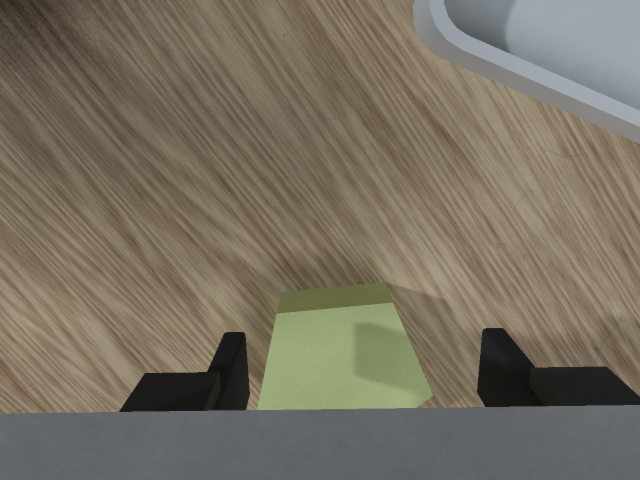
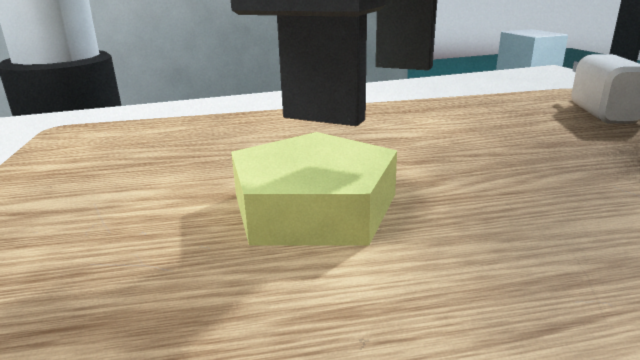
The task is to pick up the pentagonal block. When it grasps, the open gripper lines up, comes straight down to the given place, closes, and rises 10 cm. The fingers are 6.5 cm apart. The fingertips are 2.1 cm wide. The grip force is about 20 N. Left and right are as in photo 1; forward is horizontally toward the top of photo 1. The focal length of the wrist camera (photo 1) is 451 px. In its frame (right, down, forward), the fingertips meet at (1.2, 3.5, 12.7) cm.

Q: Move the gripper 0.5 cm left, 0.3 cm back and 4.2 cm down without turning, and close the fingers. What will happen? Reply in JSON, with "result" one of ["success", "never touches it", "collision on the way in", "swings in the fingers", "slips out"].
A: {"result": "success"}
